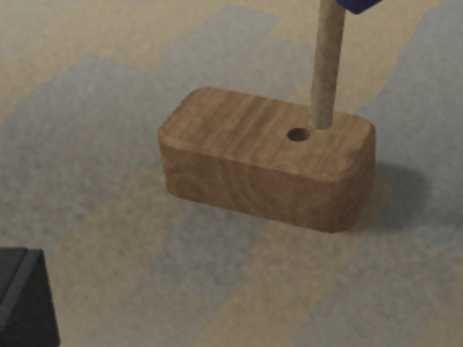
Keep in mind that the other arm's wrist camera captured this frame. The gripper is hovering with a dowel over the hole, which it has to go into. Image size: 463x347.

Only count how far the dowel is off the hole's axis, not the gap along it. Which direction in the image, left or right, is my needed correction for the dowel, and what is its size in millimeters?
Left, 6 mm
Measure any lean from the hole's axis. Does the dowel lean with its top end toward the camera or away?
toward
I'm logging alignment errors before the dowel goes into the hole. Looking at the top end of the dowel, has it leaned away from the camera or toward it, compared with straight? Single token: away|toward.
toward
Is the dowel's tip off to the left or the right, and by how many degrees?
The left, 6°
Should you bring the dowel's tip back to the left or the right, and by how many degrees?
The right, 6°
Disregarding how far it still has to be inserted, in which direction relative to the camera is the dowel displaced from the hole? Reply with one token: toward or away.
toward
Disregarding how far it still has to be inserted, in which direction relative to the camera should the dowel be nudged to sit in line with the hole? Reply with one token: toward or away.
away
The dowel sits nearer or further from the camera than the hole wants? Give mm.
Nearer, 10 mm.
